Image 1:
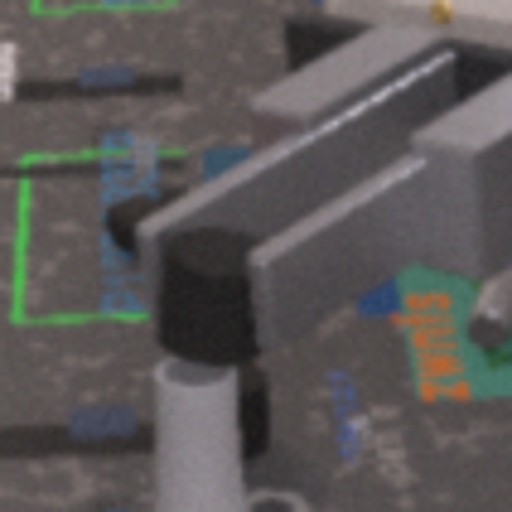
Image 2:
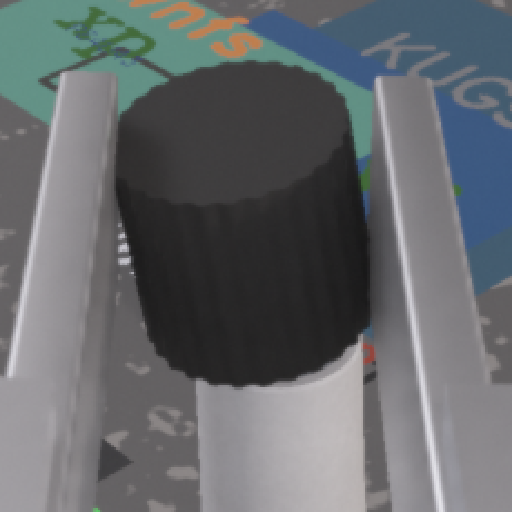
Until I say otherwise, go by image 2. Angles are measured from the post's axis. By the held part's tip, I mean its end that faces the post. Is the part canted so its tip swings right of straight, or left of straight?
Right
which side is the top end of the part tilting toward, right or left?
left
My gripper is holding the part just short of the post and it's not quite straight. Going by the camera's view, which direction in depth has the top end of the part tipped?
Toward the camera
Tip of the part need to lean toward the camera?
Yes
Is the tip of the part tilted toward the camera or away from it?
away
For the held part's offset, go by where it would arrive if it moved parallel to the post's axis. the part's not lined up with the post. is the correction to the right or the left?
to the right
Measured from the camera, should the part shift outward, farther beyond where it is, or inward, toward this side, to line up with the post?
Outward
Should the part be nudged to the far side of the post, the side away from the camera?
Yes
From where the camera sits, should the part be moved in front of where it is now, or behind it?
behind
